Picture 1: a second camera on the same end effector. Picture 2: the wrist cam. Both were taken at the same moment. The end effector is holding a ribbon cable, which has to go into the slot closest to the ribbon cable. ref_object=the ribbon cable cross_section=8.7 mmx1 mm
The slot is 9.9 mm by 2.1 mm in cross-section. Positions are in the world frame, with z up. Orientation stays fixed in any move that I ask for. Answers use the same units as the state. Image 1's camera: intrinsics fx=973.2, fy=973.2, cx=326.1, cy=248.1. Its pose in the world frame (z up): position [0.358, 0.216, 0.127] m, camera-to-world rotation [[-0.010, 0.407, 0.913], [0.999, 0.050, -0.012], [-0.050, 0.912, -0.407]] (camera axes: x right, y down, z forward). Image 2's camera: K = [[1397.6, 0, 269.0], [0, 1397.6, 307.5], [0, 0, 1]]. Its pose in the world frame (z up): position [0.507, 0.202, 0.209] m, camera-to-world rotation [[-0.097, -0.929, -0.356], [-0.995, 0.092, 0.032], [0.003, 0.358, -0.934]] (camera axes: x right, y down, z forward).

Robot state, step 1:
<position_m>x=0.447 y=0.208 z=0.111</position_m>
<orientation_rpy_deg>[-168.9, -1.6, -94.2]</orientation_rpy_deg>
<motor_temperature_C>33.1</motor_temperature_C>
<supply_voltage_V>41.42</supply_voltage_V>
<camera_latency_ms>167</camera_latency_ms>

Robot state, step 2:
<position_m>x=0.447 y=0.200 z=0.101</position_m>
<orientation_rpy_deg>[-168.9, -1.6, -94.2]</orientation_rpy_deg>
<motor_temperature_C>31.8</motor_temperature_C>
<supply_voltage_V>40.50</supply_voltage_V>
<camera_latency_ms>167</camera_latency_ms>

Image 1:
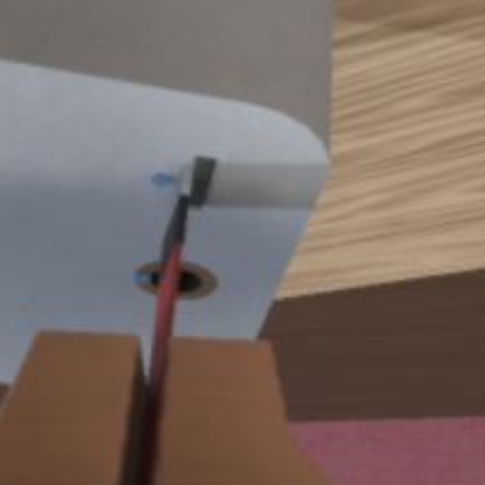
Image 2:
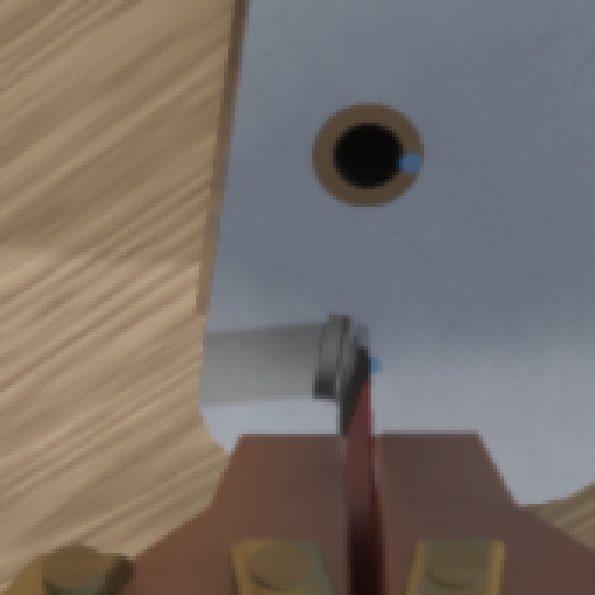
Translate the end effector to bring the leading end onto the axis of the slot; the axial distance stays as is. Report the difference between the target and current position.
x=0.000 y=0.002 z=0.000
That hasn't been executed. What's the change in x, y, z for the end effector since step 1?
x=0.000 y=-0.008 z=-0.010
